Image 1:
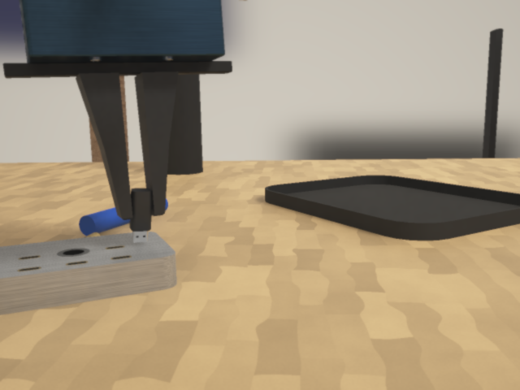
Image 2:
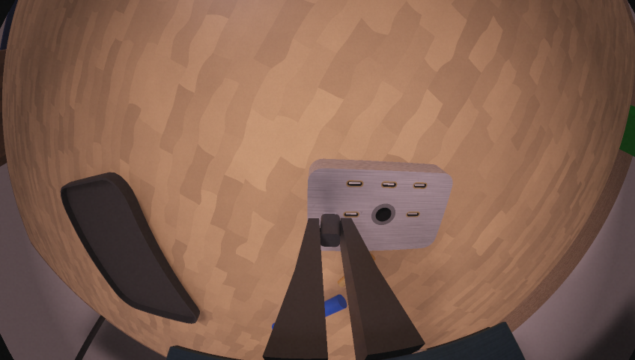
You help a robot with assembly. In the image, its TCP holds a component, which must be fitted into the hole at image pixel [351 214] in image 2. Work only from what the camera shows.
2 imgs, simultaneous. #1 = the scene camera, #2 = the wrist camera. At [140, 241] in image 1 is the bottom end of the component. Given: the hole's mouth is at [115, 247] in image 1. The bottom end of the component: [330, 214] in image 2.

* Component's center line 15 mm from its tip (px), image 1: [140, 214]
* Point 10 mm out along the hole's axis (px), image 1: [113, 228]
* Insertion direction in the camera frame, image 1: [0.02, 0.98, 0.18]
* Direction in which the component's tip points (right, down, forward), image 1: [-0.08, 0.97, 0.24]
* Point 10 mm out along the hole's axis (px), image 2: [353, 223]
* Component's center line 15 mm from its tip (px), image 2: [330, 226]
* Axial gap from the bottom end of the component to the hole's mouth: 1.8 mm
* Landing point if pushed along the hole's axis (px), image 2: [330, 212]
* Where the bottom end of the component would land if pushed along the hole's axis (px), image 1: [140, 245]
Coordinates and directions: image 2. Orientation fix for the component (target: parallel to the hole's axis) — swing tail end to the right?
Yes
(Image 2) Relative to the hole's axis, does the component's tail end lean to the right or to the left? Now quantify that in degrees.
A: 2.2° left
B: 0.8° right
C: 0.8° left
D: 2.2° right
A
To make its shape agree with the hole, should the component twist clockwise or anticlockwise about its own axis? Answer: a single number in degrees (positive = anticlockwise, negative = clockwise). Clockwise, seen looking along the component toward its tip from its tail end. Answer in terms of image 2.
-0.9
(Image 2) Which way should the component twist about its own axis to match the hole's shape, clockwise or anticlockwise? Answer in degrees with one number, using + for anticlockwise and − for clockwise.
-0.9
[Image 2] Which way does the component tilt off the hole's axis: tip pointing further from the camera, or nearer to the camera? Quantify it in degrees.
6.5° further
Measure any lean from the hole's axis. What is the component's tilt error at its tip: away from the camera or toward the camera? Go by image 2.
The tip is off by 6.5° away from the camera.
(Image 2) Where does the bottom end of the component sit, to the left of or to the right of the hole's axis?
Left
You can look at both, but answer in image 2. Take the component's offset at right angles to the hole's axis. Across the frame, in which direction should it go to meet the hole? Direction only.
right
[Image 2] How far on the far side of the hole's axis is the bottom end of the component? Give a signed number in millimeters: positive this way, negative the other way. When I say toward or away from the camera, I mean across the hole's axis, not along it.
-3.9
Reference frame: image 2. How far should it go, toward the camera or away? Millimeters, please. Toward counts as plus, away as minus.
-3.9 mm
